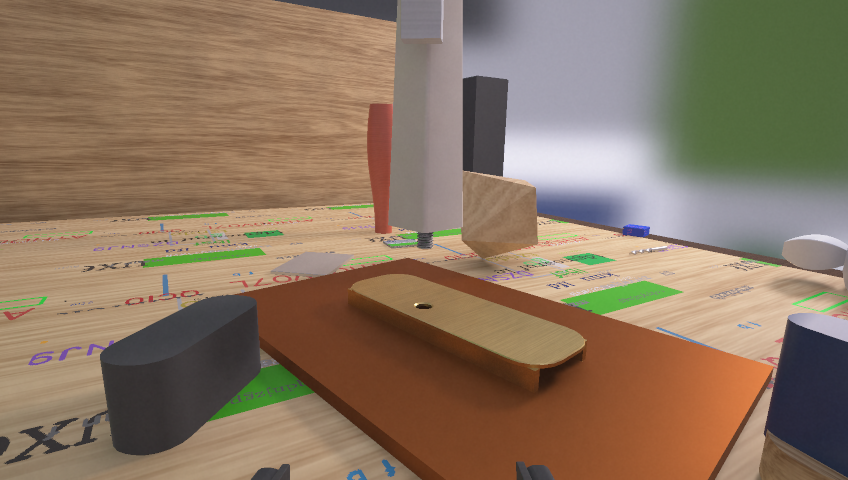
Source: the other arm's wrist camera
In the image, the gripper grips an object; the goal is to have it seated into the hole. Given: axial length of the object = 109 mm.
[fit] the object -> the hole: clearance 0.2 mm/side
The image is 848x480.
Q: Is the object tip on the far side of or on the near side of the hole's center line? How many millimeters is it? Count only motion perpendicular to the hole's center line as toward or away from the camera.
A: far side, 0.1 mm
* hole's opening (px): (423, 305)
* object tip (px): (424, 247)
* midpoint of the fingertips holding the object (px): (426, 51)
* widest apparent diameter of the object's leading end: 16 px
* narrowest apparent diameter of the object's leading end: 4 px
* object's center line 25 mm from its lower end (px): (426, 195)
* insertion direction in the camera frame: [-0.02, 0.98, 0.21]
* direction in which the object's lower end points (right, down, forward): [-0.02, 0.98, 0.21]
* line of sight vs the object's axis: 76.7 degrees
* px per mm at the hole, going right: 2.0
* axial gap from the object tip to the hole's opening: 29.3 mm
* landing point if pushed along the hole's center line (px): (423, 305)
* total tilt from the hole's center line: 0.0 degrees
